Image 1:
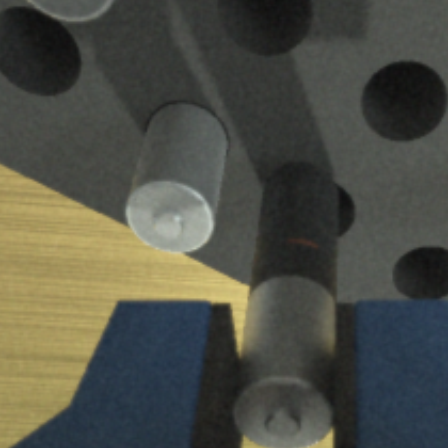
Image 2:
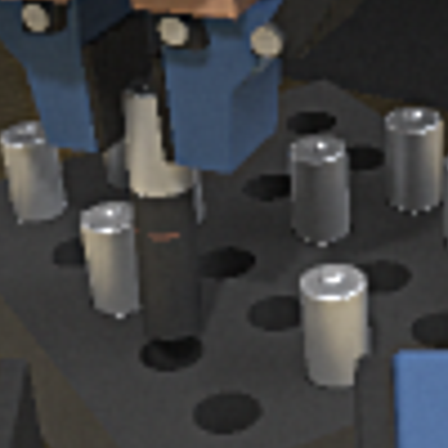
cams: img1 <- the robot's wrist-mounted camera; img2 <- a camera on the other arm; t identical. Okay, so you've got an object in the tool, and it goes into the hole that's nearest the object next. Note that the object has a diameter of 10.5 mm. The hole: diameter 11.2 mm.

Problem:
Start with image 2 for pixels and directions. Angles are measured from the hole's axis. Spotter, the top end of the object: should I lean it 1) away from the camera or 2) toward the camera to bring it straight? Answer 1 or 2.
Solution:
2
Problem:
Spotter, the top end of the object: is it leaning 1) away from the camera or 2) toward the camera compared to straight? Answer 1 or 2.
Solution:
1
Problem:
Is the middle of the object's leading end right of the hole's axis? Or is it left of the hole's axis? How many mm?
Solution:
right, 0.7 mm
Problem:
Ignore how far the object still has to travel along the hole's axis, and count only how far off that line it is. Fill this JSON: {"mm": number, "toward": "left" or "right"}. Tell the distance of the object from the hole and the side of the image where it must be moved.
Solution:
{"mm": 0.7, "toward": "left"}
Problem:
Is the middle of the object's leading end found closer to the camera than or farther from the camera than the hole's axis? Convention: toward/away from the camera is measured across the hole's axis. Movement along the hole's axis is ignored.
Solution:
farther
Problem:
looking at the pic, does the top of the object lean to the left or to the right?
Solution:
right
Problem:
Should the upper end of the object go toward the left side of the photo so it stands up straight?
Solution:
Yes
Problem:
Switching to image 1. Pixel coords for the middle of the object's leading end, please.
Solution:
[300, 195]
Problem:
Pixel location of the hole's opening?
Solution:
[317, 212]
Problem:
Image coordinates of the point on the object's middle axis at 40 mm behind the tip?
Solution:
[285, 391]
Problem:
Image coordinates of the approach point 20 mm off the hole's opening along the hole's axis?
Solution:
[313, 307]
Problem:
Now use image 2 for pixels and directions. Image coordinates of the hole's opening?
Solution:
[172, 352]
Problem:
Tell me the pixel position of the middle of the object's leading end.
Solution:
[172, 326]
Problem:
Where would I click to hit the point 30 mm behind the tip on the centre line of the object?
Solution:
[160, 165]
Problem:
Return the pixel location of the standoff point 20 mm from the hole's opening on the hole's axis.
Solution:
[157, 251]
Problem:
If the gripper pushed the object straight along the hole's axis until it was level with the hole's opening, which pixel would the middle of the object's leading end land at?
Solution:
[173, 336]
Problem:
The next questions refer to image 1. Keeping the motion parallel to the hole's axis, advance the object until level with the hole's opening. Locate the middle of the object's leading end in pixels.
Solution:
[301, 186]
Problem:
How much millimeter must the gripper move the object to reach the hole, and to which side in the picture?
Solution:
2.4 mm to the right
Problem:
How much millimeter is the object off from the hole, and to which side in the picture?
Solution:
2.4 mm to the left
